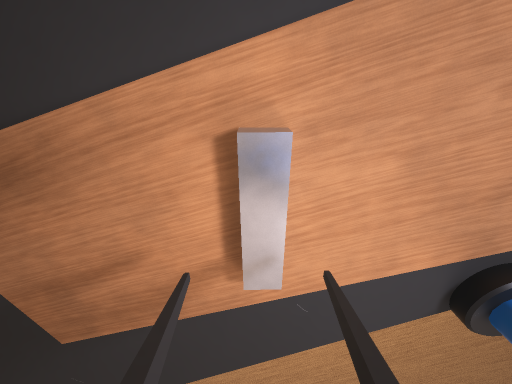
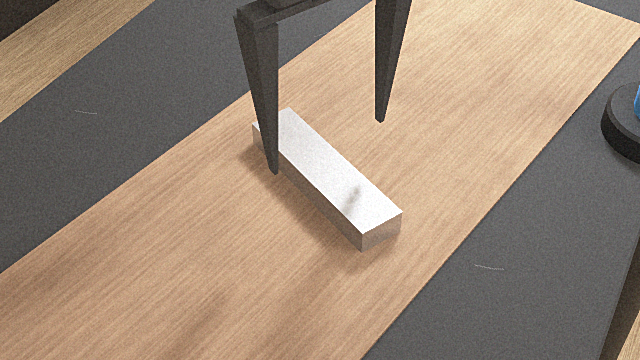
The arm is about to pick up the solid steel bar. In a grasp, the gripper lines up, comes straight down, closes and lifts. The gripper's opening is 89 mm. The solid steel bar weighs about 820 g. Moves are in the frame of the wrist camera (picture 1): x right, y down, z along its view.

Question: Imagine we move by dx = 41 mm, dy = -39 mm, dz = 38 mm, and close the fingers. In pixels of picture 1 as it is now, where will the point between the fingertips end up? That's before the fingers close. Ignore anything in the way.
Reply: (304, 210)

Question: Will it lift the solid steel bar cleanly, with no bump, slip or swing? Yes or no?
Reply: No

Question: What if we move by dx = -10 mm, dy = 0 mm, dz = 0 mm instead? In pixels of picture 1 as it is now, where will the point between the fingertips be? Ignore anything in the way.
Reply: (241, 274)

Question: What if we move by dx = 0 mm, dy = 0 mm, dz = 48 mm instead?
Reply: (256, 253)

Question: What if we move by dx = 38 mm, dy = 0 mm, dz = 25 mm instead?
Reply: (304, 261)

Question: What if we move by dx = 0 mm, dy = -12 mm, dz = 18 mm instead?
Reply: (256, 248)

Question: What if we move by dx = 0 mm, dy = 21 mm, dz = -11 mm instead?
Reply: (256, 315)

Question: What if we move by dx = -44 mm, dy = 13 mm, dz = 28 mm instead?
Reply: (201, 276)

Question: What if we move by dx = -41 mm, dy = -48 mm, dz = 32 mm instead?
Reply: (206, 200)
